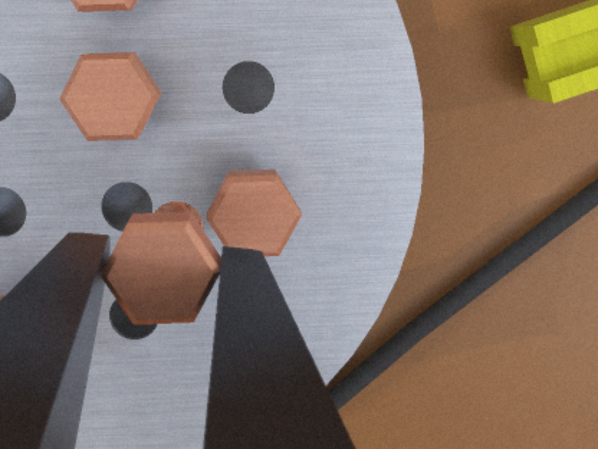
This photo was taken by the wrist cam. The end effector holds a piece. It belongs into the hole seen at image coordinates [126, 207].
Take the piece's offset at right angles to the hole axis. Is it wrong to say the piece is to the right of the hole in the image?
No

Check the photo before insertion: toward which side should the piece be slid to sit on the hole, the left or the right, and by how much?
The left, 13.5 mm

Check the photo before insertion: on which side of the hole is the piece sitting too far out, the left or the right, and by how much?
The right, 13.5 mm
